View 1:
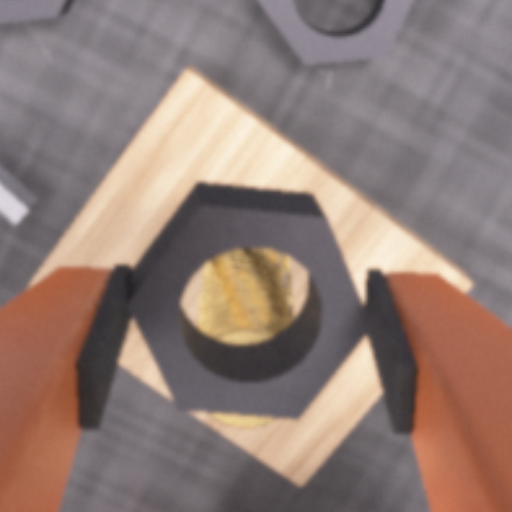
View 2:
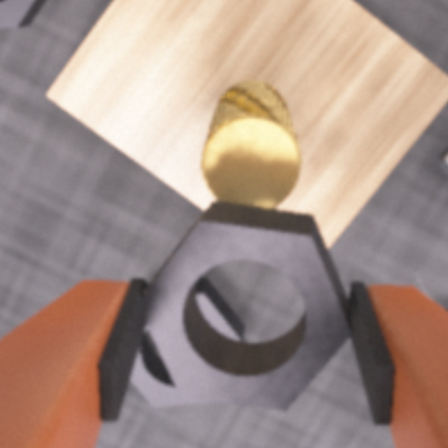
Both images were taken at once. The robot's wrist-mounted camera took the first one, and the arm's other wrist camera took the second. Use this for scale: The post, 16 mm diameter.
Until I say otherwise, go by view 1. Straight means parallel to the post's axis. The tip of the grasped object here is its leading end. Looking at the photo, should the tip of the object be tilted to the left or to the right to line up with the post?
To the right.
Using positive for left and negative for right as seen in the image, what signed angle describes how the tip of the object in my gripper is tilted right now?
5°
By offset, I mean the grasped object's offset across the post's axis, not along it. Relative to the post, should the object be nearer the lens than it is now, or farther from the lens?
Farther
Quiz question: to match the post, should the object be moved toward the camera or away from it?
Away from it
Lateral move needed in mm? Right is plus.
0.6 mm
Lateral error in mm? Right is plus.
-0.6 mm
